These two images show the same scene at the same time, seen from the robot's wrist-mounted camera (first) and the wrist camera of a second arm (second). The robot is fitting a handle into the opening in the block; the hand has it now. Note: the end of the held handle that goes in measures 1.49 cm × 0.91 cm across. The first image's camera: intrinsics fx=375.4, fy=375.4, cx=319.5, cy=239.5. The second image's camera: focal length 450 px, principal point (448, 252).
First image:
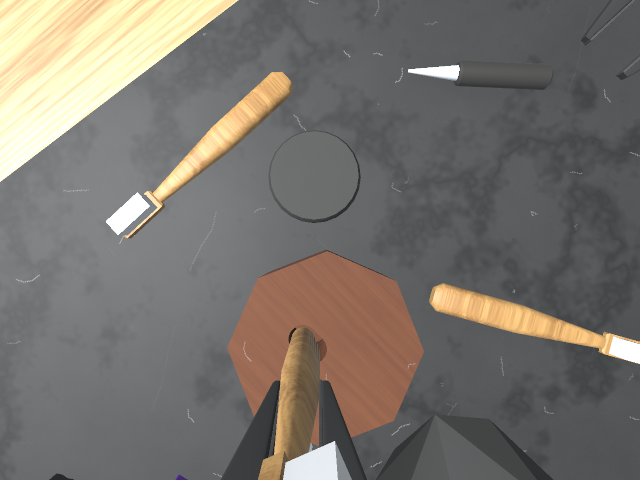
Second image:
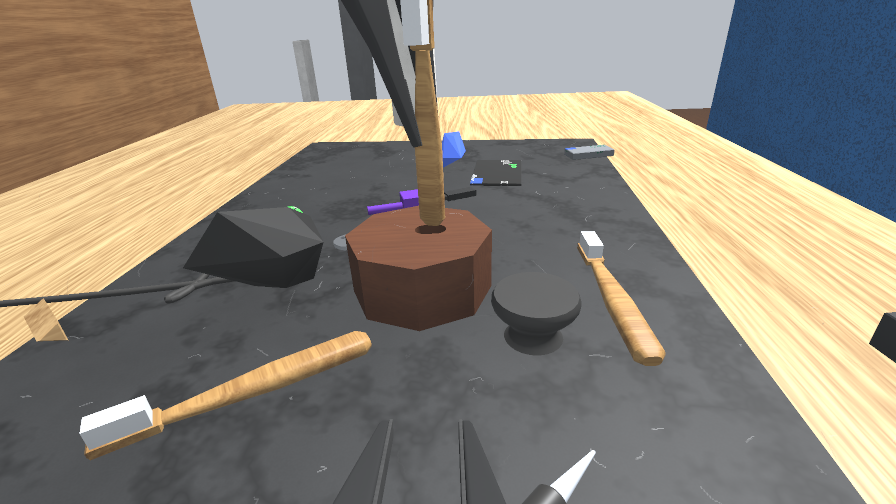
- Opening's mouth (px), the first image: (307, 344)
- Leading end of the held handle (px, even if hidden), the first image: (306, 342)
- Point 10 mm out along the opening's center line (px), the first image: (306, 351)
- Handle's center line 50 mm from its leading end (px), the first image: (299, 389)
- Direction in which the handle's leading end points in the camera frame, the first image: [0.00, 0.01, 1.00]
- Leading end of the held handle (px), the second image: (432, 223)
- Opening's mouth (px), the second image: (430, 229)
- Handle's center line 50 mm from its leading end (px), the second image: (427, 136)
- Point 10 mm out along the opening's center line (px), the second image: (429, 213)
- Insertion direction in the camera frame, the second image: [0.04, 0.88, 0.47]
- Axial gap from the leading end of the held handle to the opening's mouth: 4 mm
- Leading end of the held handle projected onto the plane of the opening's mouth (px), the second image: (433, 229)
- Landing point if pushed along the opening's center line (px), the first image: (306, 340)
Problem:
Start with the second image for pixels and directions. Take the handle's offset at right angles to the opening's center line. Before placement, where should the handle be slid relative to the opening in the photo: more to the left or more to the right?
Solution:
It should be slid more to the left.
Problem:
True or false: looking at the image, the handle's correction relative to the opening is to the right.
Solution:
False
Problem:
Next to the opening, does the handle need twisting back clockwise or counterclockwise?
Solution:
counterclockwise
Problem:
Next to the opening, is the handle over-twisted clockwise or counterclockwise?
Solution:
clockwise
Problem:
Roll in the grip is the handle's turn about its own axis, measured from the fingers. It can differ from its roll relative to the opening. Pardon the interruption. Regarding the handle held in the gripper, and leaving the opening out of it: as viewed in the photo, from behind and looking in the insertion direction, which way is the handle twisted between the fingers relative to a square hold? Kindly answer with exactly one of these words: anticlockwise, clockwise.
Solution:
anticlockwise
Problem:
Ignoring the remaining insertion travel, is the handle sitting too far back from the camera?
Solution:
No.
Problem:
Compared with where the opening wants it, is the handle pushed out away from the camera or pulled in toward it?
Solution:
Pulled in
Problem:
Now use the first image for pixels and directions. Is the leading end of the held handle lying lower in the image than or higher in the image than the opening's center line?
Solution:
Higher
